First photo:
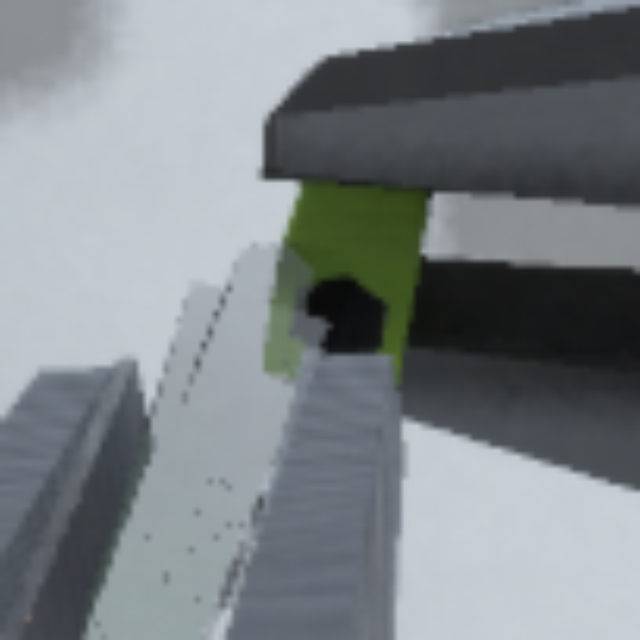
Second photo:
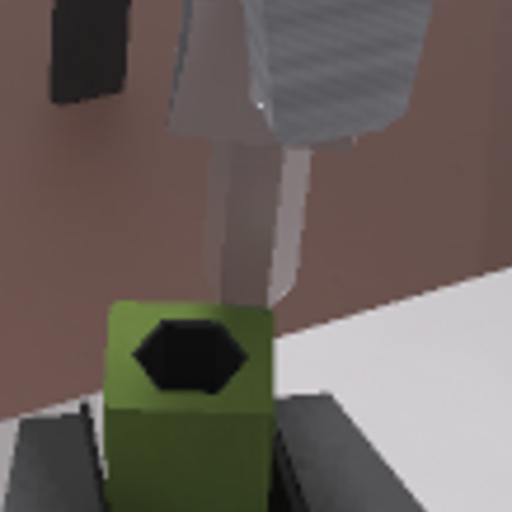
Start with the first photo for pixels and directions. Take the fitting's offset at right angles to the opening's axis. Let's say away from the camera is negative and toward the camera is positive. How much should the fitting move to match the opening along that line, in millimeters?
-3 mm
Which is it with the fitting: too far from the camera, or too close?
Too close to the camera, 3 mm.
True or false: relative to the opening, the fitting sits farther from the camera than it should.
False
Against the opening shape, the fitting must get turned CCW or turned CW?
CCW
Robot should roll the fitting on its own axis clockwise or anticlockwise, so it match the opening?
anticlockwise
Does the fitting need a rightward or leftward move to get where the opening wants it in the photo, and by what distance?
Rightward, 5 mm
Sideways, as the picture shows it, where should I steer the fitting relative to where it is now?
Further right
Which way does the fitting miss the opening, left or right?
left
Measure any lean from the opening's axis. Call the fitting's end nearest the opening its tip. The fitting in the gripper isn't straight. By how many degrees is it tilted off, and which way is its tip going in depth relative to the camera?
2°, tip away from the camera
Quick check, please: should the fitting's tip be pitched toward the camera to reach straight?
Yes
